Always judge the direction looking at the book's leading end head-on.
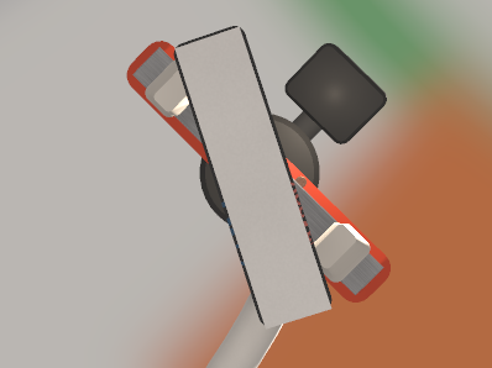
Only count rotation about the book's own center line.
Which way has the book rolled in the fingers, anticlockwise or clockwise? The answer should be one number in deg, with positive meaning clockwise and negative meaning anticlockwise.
+27

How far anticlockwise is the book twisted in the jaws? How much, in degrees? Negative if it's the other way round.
-27
